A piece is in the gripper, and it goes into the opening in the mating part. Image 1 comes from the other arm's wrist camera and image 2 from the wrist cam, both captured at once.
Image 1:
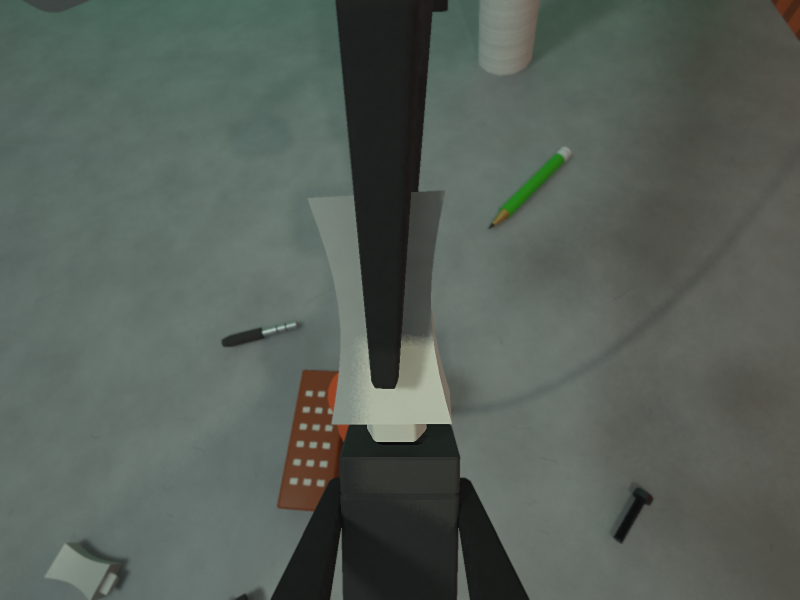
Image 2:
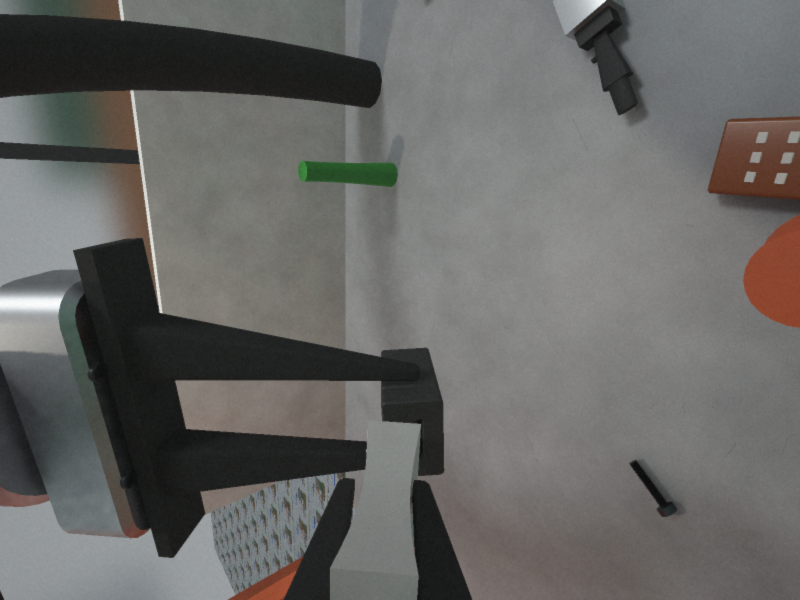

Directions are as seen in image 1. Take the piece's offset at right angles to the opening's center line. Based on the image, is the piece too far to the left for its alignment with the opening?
Yes

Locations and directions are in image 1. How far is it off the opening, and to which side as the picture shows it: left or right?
0.8 mm to the left

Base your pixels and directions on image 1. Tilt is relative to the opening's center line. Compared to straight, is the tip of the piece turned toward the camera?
No

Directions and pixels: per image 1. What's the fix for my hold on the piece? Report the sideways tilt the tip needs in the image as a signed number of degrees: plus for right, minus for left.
-3°

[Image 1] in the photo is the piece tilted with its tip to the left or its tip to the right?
right

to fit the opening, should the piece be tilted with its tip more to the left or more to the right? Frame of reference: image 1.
left

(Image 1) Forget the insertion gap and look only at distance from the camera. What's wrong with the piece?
Too close to the camera.

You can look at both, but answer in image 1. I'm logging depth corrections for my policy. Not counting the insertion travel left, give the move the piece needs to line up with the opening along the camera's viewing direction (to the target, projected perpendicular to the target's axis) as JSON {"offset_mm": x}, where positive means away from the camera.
{"offset_mm": 4.9}

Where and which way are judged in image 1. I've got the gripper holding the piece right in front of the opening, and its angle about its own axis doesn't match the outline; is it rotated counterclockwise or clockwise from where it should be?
It's rotated 5° clockwise from where it should be.

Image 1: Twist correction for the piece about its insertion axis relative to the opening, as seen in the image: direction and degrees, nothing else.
counterclockwise 5°

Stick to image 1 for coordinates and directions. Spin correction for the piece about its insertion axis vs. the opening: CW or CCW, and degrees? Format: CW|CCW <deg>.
CCW 5
